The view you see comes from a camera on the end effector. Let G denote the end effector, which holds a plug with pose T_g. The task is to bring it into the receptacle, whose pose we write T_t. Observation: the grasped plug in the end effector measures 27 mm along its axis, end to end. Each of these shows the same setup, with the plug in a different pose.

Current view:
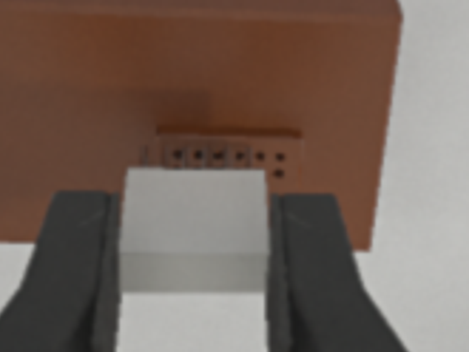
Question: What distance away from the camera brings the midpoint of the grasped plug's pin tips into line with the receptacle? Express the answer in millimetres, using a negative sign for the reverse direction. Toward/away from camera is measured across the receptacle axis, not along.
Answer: 2.5
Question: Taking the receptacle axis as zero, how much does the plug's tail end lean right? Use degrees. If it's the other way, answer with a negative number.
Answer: 0.0
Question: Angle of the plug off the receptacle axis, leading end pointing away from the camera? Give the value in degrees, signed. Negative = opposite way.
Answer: 0.0

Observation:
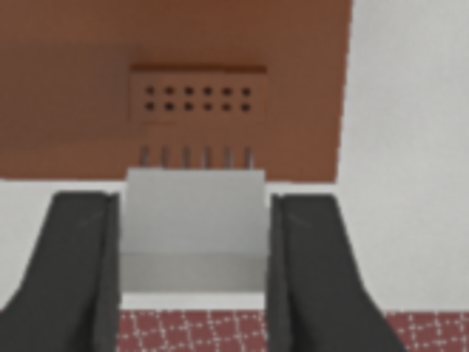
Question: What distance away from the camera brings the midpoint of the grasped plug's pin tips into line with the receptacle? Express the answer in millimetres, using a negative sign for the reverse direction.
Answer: 0.0
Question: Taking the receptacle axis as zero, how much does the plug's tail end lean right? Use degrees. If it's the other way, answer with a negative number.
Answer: 0.0
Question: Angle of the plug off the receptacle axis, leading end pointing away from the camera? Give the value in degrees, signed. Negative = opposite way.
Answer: 0.0

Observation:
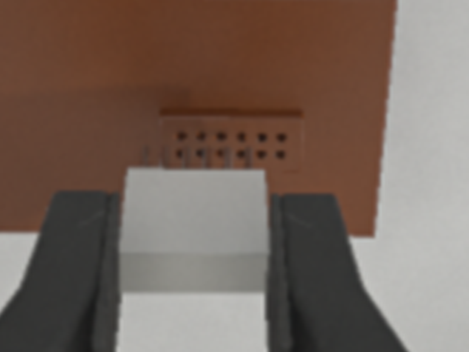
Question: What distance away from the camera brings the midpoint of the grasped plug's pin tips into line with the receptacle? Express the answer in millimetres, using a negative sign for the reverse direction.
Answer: 1.4
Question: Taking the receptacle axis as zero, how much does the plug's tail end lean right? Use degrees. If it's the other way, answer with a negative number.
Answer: 0.2
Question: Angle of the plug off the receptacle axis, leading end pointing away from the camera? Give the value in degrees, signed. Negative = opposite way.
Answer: -3.6

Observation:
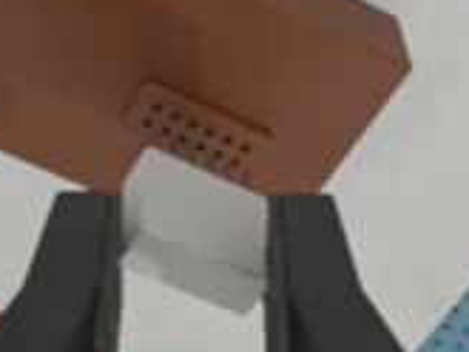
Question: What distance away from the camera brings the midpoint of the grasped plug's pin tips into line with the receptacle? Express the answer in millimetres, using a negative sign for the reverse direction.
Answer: -0.1
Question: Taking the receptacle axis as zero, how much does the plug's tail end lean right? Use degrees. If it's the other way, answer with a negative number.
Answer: 0.0
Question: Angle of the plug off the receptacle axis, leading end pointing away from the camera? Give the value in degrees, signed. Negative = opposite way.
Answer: -0.1

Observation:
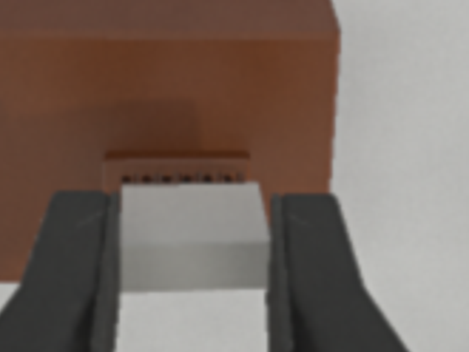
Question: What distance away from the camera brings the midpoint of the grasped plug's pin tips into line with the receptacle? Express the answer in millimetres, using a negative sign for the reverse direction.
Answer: 2.3
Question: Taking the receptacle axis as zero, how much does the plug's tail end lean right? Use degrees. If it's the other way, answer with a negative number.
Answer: 1.9
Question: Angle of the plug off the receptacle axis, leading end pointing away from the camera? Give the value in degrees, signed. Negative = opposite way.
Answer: 8.4
